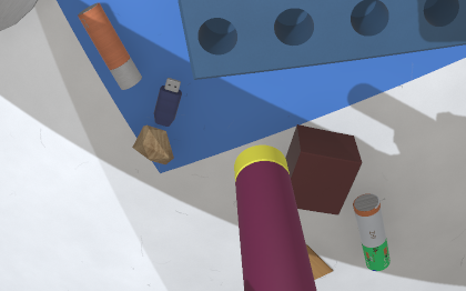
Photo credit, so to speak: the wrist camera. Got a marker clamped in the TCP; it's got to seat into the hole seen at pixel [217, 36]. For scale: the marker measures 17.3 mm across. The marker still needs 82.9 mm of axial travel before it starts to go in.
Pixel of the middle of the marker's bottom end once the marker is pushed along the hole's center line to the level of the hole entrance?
(259, 60)
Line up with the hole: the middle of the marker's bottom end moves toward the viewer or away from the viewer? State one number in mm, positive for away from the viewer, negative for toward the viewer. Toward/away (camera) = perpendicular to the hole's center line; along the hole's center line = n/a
-10.0
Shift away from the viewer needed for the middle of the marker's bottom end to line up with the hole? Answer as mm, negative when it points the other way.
-10.0
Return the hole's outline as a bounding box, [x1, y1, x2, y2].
[197, 17, 237, 54]
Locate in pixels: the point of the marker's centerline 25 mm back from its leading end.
(268, 215)
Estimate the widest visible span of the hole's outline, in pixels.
40
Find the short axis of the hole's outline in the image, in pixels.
37
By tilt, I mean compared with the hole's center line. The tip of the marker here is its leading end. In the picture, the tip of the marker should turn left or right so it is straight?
right
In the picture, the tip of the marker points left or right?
left
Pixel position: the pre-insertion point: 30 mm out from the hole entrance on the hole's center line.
(212, 63)
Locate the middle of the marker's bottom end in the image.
(260, 164)
